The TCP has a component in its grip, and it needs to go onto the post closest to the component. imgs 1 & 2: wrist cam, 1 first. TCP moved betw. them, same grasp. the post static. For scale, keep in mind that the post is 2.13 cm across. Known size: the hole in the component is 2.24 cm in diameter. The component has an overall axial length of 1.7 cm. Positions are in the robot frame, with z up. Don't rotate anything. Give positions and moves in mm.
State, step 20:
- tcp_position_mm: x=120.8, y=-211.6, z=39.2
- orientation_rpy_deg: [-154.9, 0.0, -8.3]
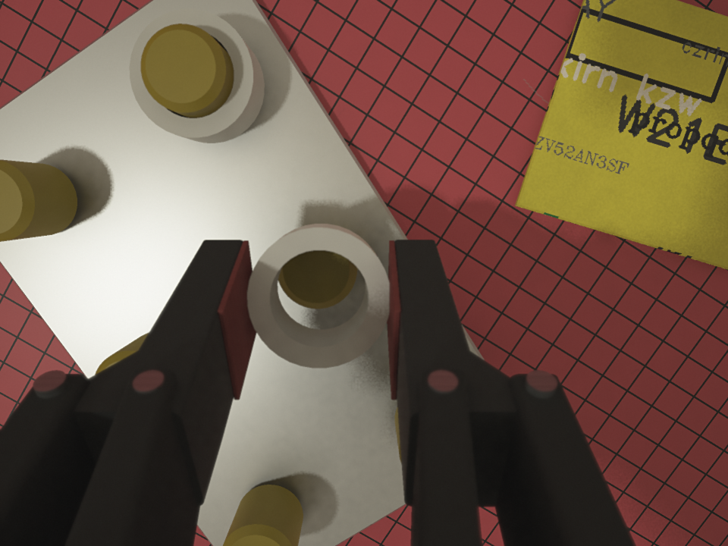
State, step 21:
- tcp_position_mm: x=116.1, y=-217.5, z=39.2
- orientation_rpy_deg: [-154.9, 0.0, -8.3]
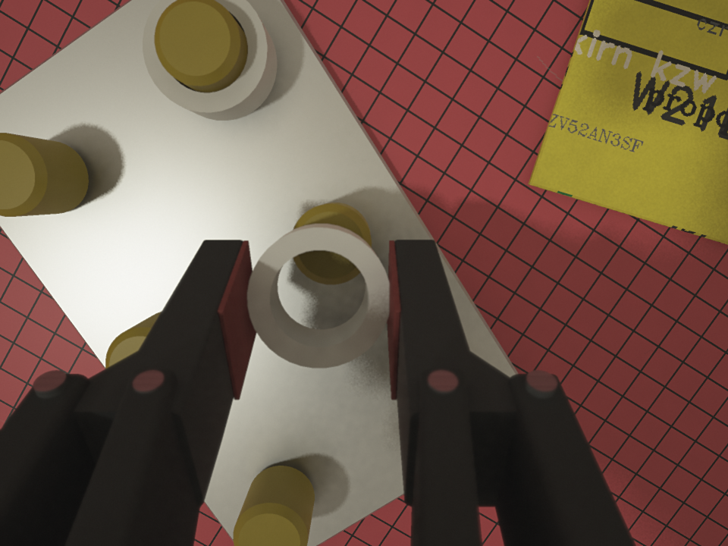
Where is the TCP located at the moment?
x=116.1, y=-217.5, z=39.2

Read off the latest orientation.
[-154.9, 0.0, -8.3]

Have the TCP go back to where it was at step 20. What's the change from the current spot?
x=4.7, y=5.9, z=0.0
